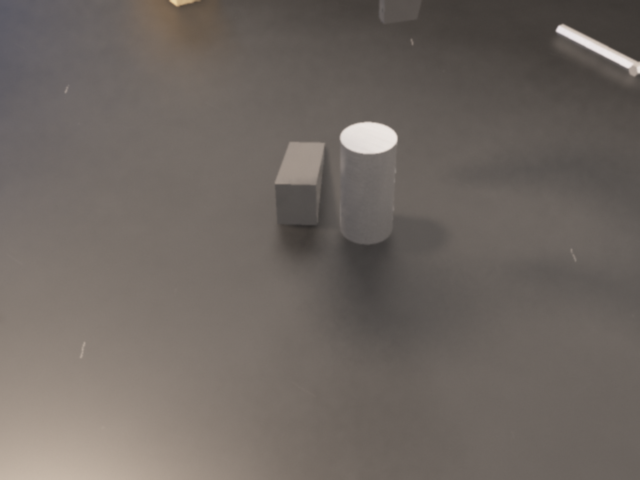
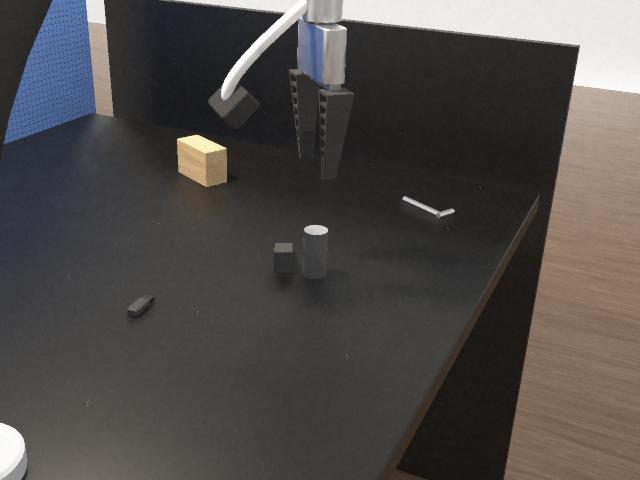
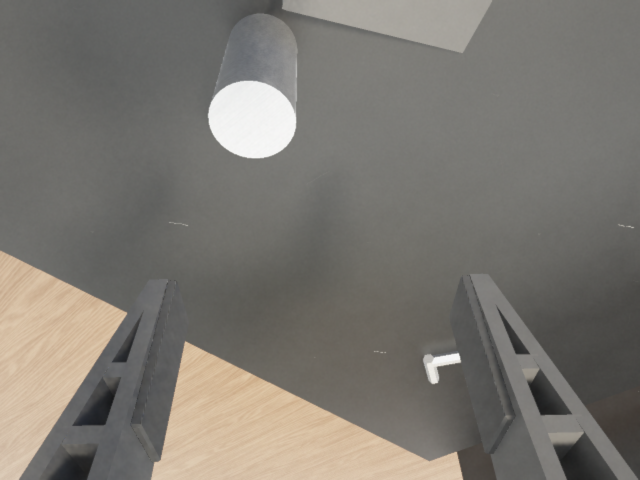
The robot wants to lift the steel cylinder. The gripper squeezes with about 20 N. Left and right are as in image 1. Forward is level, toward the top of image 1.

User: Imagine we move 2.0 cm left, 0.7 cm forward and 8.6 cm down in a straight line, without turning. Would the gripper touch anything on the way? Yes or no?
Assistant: Yes
